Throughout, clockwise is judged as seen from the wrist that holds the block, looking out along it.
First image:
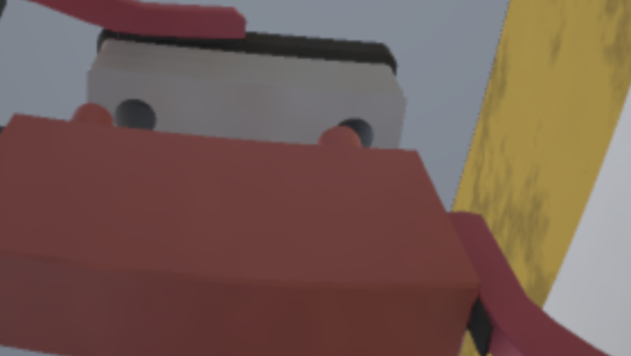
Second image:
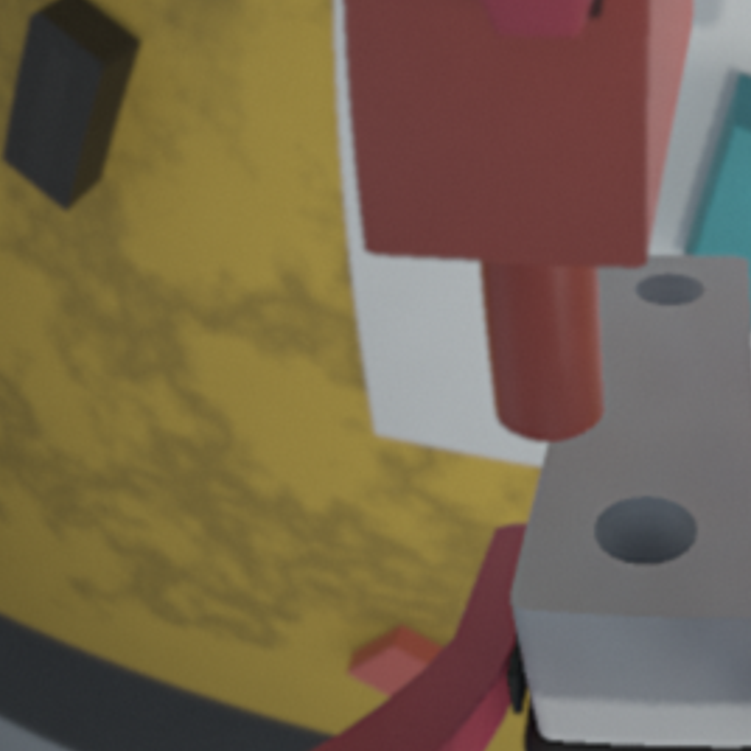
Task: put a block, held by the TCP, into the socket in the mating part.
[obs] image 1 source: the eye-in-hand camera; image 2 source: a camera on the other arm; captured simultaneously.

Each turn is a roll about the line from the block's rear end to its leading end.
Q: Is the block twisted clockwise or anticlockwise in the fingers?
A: Clockwise
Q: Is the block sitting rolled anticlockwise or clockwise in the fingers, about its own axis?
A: Clockwise
